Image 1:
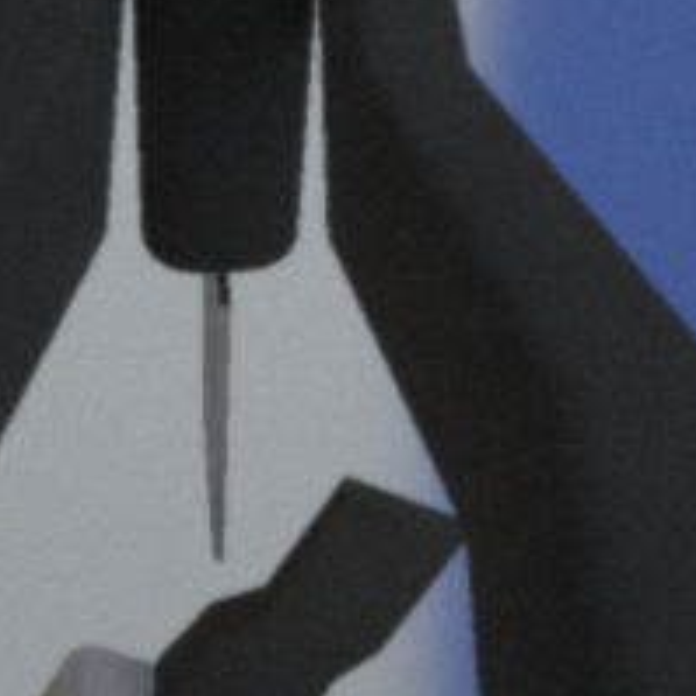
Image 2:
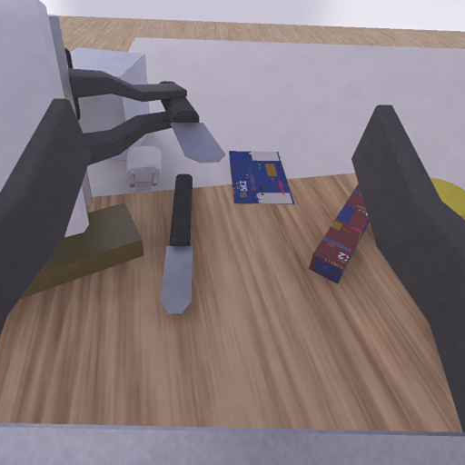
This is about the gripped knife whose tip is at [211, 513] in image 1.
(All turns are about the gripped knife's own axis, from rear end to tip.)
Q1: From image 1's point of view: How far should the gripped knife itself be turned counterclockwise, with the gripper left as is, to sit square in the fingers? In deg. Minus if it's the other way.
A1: -5

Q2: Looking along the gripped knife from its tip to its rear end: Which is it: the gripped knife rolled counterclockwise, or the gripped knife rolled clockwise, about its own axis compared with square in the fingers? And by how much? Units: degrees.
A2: Clockwise, 5°

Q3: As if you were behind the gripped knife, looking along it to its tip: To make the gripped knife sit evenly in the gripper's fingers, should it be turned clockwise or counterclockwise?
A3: Clockwise
